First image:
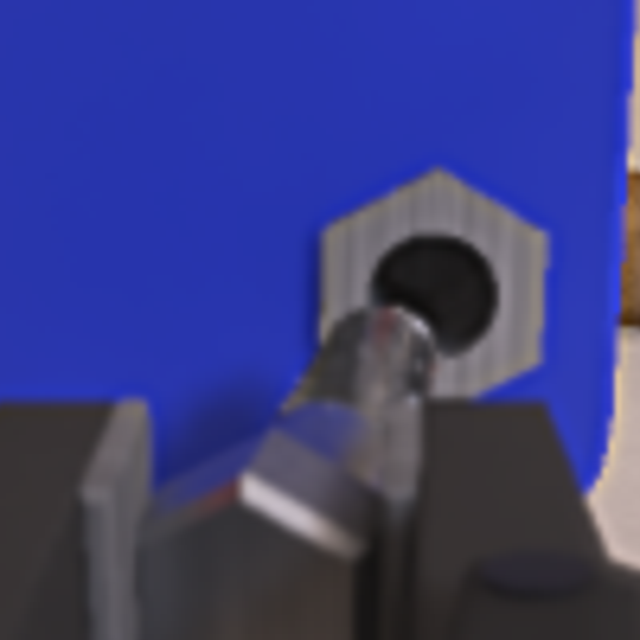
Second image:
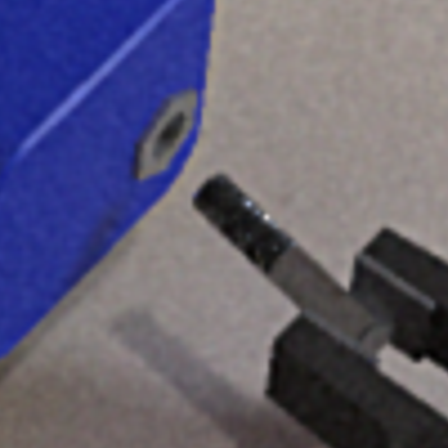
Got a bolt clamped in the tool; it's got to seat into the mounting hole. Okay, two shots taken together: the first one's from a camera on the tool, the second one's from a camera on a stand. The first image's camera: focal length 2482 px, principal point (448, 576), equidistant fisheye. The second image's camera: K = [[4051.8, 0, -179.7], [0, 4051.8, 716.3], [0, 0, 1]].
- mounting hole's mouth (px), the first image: (433, 297)
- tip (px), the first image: (381, 360)
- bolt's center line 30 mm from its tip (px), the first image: (285, 538)
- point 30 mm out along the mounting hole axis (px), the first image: (445, 413)
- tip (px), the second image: (207, 189)
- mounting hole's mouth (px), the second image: (168, 136)
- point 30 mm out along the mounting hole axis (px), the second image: (313, 226)
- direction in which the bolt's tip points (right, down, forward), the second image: [-0.65, -0.69, 0.32]
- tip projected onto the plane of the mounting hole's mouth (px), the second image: (155, 156)
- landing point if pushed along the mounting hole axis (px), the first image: (380, 321)
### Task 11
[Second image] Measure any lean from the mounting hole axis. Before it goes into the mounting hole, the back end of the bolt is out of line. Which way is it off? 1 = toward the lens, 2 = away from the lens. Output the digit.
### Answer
1
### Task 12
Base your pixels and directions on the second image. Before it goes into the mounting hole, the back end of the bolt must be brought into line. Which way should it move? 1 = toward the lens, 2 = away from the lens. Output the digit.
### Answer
2
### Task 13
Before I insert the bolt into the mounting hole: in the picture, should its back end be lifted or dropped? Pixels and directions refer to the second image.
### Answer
Lifted
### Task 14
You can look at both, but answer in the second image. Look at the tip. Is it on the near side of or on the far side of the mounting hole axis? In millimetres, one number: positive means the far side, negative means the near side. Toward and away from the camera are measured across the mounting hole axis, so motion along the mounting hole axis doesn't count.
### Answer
-0.5
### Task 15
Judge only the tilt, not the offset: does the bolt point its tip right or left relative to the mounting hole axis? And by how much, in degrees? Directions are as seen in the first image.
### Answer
right, 10°
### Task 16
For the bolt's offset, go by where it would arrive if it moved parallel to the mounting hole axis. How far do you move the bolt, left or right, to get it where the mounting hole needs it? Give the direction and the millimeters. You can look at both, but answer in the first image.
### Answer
3.6 mm right
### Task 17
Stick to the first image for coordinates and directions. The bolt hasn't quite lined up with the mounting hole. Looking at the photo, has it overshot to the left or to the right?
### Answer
It has overshot to the left.
